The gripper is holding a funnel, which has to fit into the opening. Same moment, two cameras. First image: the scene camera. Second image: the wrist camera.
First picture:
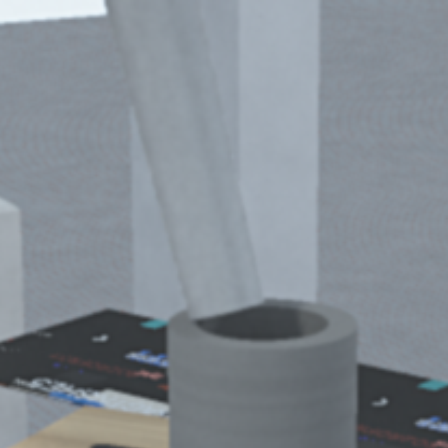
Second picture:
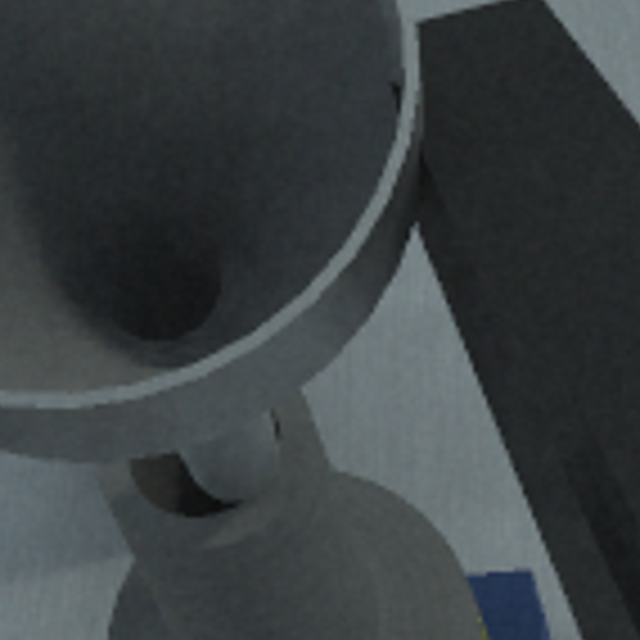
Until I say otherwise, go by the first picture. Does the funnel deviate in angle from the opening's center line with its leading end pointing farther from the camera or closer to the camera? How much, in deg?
Closer, 12 degrees

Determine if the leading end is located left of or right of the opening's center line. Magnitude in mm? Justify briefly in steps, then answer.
Leading end at [226, 310], opening at [262, 323]
Gap along the axis ≈ 1.5 mm
Pushed straight in, it lands at [226, 322]
Its miss has a component of 35.9 px left
Scale that way ≈ 8.64 px/mm
Offset = 35.9 / 8.64 = 4.2 mm
Answer: Left, 4.2 mm

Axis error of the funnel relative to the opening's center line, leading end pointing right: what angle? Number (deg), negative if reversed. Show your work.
Leading end at [226, 310]
30 mm back along its center line: [165, 55]
If it were straight, that would be at [226, 50]
The difference has a component of 62.4 px left
At about 8.87 px/mm, that's 62.4 / 8.87 = 7.0 mm
Its upper end leans asin(7.0 / 30) = 13° that way, so its leading end points right
Answer: 13
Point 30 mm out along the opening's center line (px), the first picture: [263, 64]
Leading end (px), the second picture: [233, 454]
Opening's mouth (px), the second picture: [203, 444]
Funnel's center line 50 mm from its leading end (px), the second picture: [147, 249]
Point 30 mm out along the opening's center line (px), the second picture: [118, 247]
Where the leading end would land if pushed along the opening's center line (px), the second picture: [237, 463]
